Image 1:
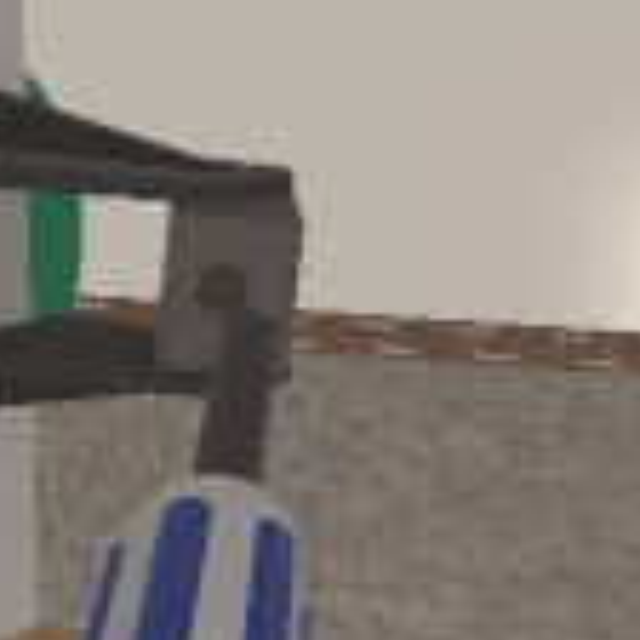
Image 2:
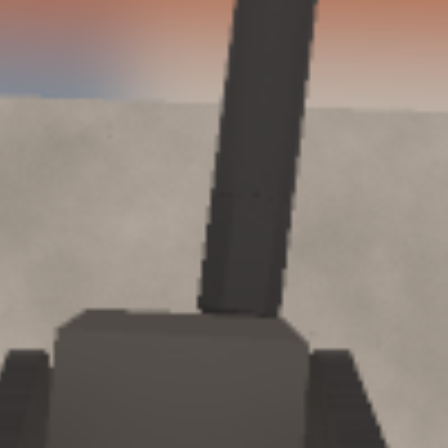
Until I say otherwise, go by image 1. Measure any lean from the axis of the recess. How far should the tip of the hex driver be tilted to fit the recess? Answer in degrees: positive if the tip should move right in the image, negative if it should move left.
-5°

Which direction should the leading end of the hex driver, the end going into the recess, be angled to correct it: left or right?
left

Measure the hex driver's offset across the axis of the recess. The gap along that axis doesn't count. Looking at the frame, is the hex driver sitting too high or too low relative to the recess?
Too low

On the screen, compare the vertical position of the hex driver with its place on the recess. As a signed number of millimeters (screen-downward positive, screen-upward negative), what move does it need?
-5 mm

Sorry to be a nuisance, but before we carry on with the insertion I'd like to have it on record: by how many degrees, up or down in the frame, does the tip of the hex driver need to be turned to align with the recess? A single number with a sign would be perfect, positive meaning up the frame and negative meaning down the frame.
-3°

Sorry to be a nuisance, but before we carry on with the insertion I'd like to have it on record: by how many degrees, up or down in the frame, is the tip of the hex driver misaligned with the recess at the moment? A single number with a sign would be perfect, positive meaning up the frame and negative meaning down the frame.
+3°

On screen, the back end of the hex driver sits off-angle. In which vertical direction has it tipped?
Down

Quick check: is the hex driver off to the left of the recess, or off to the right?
It's off to the right.

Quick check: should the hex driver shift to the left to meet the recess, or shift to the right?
It should shift to the left.

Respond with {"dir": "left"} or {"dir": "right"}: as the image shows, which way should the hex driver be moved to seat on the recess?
{"dir": "left"}

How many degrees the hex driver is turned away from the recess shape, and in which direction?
11° counterclockwise

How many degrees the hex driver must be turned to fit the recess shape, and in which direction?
11° clockwise
